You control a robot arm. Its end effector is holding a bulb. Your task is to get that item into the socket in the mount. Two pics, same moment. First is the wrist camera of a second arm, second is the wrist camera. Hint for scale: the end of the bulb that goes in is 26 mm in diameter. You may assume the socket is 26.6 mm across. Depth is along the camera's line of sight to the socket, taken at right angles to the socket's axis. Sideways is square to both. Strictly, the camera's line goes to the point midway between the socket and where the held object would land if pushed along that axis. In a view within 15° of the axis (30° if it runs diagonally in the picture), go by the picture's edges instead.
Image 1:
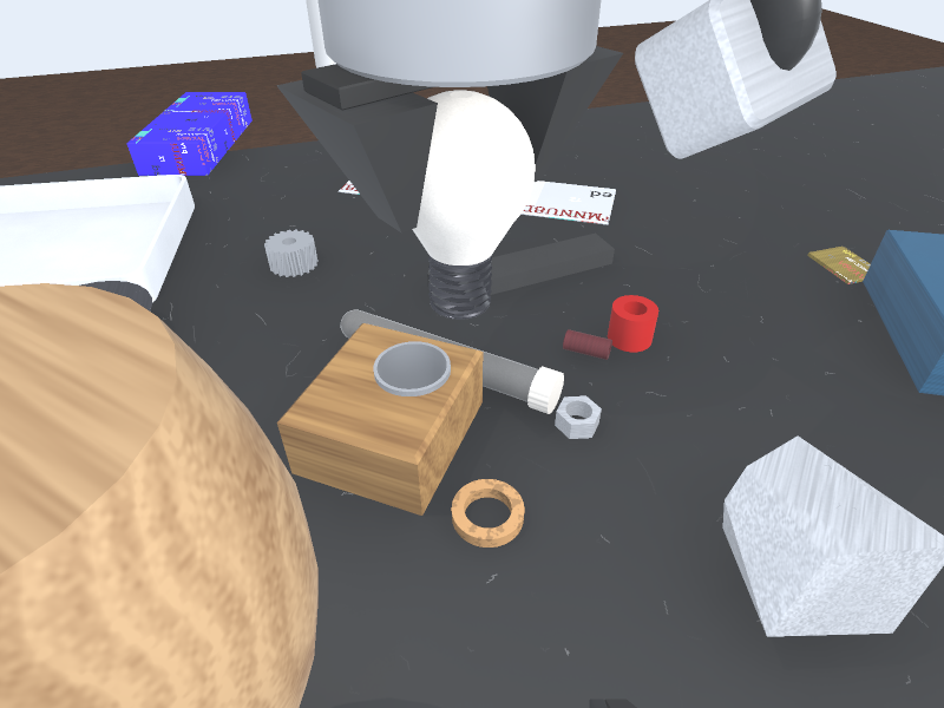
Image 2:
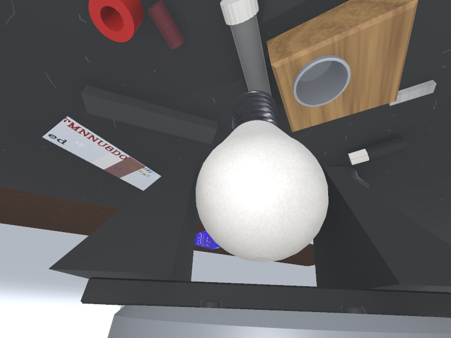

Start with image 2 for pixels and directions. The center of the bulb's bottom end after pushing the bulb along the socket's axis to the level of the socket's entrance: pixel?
(253, 103)
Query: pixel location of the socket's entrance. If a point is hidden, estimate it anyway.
(320, 84)
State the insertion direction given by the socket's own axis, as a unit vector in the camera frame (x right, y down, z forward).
[0.03, -0.81, 0.58]
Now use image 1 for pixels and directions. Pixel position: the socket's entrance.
(412, 365)
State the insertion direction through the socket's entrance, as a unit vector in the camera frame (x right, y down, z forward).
[0.01, 0.77, 0.64]
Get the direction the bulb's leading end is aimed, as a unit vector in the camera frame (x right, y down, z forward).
[-0.02, 0.77, 0.64]
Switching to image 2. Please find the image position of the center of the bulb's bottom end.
(254, 108)
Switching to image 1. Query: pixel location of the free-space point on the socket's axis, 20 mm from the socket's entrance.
(408, 323)
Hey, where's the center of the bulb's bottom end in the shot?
(459, 302)
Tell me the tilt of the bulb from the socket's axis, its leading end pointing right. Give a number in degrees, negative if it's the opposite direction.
-1.4
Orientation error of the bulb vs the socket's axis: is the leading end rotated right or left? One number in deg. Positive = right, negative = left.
-1.4
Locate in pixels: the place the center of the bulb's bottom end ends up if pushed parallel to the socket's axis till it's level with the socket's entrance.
(460, 313)
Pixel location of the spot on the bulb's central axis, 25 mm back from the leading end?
(460, 250)
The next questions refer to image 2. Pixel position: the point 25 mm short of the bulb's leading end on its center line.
(255, 138)
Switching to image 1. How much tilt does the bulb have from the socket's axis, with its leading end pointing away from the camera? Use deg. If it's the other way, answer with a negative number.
-0.1
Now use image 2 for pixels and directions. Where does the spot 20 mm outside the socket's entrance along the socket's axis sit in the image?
(330, 107)
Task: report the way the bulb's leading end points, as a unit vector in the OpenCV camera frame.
[0.05, -0.81, 0.59]
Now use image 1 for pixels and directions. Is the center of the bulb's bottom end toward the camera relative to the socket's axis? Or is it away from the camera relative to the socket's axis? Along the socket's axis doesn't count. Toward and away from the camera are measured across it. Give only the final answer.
Away
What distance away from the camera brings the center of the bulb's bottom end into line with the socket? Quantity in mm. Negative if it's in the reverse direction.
-32.3
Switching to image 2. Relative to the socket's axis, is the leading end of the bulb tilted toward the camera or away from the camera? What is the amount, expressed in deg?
Away, 1.2°
